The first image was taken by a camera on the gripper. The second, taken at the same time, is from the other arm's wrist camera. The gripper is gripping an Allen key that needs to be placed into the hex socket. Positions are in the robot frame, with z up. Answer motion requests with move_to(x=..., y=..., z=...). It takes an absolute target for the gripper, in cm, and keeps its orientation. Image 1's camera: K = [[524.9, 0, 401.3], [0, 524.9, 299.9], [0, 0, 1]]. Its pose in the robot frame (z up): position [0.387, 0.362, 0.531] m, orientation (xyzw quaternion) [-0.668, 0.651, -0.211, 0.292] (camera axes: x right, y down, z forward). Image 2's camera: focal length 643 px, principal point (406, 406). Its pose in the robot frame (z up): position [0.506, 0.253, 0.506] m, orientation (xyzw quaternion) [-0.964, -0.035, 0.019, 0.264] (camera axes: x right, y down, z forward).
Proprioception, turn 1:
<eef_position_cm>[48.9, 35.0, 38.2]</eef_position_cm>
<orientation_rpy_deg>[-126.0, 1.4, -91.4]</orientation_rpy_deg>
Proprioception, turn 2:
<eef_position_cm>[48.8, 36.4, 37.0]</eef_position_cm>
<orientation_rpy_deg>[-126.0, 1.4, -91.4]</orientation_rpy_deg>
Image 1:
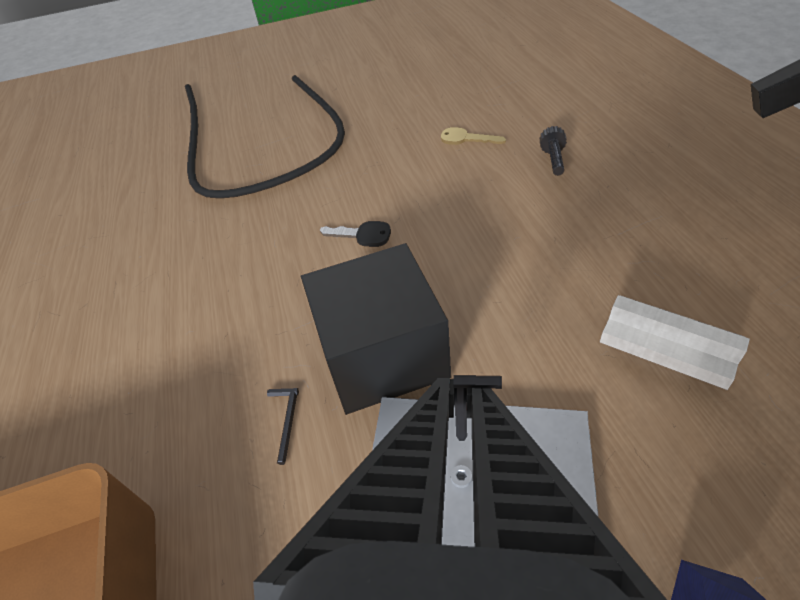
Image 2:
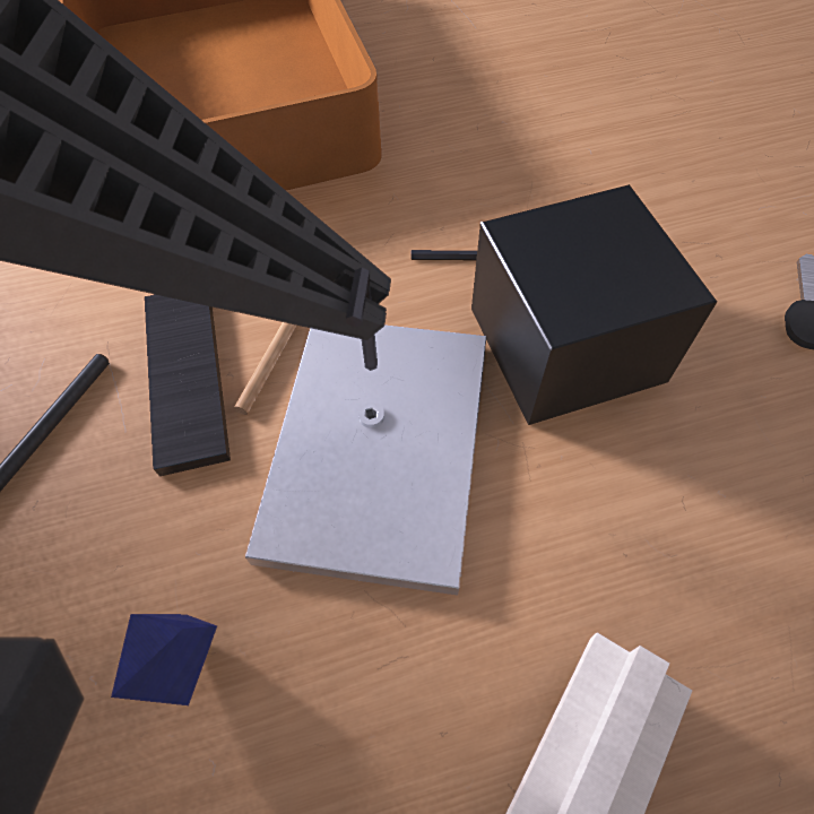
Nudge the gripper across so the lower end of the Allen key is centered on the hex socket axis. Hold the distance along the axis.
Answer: move_to(x=48.6, y=36.5, z=37.0)
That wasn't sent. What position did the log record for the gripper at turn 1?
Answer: [48.9, 35.0, 38.2]
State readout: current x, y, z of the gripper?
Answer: [48.8, 36.4, 37.0]
